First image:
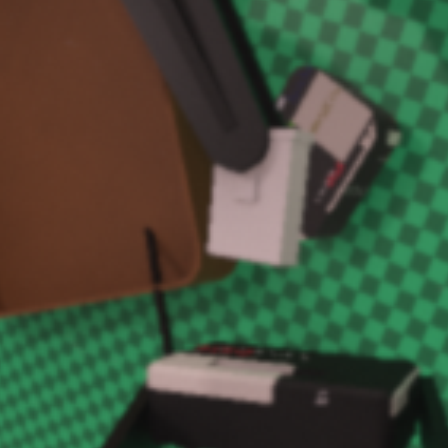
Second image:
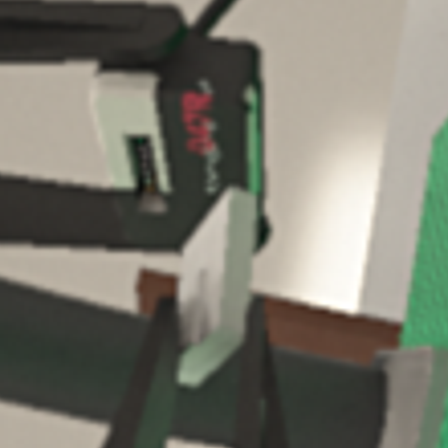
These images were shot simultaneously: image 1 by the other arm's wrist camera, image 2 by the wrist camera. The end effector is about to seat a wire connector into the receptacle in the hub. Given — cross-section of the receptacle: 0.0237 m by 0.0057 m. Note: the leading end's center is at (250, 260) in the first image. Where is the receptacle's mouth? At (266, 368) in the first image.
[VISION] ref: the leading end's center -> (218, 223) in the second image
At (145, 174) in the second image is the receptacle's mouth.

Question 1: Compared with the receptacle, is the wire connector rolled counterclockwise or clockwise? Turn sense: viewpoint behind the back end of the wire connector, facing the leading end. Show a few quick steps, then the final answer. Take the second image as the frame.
Across its leading end, its midline runs from (205, 219) to (231, 226)
Matched to the receptacle, that would run from (204, 222) to (232, 223)
So it's rolled about 26° clockwise
So: clockwise
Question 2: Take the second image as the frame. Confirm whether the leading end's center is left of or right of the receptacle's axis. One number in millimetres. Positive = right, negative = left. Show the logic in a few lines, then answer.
Leading end at (218, 223), receptacle at (145, 174)
Gap along the axis ≈ 19.2 mm
Pushed straight in, it lands at (231, 142)
Its miss has a component of 79.0 px right
Scale that way ≈ 5.13 px/mm
Offset = 79.0 / 5.13 = 15.4 mm
So: +15.4
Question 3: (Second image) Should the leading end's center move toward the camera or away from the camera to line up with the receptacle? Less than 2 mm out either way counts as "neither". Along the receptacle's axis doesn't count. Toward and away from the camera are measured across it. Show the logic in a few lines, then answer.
The second image: leading end at (218, 223), receptacle at (145, 174)
The first image: leading end at (250, 260), receptacle at (266, 368)
Let g be the gap along the axis, d the offset away from the second image's camera, and s the offset to the right in the second image
s ≈ 15.4 mm
In the second image it looks 5.2 mm out along the axis: 0.79 g + 0.62 d - 0.03 s = 5.2
In the first image it looks 23.4 mm out along the axis: 0.98 g - 0.12 d + 0.18 s = 23.4
Solving: g = 19.2 mm, d = -15.3 mm
So: away
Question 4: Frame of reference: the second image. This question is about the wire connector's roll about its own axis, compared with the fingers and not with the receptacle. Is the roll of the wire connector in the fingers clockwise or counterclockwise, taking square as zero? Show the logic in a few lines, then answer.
Across its leading end, its midline runs from (205, 219) to (231, 226)
Square in the fingers, that would run from (204, 222) to (232, 223)
So it's rolled about 26° clockwise
So: clockwise
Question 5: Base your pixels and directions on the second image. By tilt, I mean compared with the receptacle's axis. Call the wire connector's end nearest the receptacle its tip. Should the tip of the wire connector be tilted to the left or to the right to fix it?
The tip should be tilted to the right.
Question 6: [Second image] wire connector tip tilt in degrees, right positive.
-4
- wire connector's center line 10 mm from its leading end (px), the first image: (255, 212)
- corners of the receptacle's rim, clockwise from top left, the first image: (204, 364), (217, 359), (329, 371), (320, 377)
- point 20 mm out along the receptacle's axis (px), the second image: (126, 255)
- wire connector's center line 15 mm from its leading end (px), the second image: (212, 296)
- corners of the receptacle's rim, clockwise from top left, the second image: (122, 133), (151, 135), (165, 211), (139, 209)
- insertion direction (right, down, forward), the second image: [0.10, -0.86, 0.51]
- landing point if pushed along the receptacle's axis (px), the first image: (249, 346)
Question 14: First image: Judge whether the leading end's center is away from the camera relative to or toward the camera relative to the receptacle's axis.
away
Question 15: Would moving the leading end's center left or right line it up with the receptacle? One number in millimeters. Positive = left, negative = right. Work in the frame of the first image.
-3.7
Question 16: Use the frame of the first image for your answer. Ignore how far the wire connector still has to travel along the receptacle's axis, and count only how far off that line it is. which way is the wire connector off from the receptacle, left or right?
left
